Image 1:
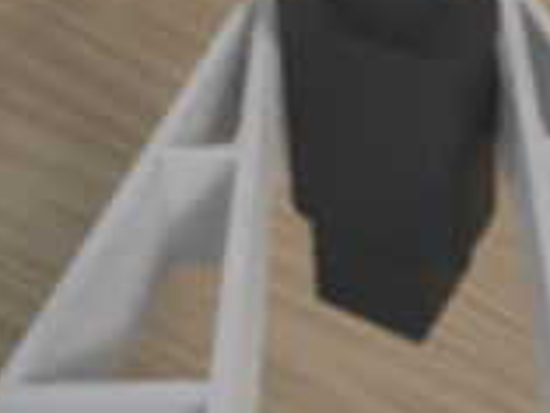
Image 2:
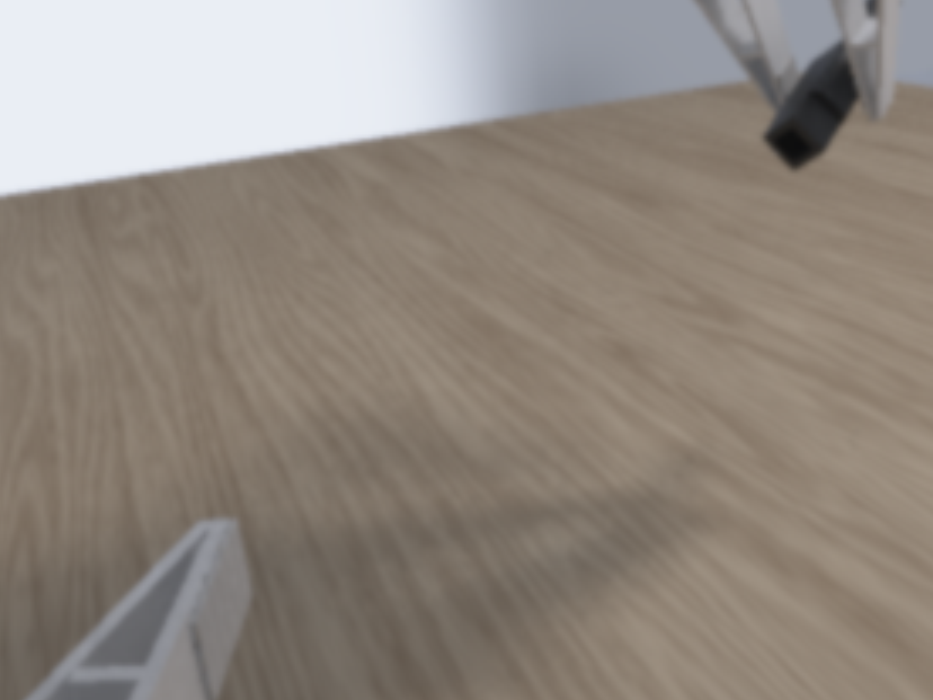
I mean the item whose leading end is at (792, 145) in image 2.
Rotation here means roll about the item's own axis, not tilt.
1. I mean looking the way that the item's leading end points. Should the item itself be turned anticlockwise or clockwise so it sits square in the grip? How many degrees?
Anticlockwise, 29°
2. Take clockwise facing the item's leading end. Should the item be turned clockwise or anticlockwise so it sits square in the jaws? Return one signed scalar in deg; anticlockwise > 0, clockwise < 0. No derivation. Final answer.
-29
